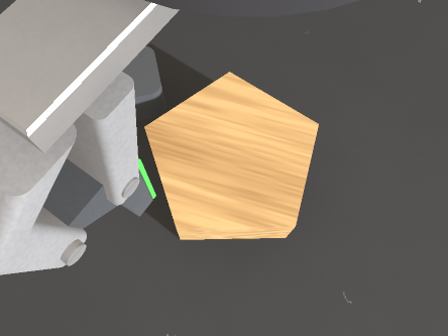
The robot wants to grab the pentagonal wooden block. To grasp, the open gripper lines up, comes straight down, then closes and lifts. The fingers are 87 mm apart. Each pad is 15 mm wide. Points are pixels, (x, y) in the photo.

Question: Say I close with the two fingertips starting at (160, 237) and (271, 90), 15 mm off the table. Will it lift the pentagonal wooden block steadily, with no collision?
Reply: Yes
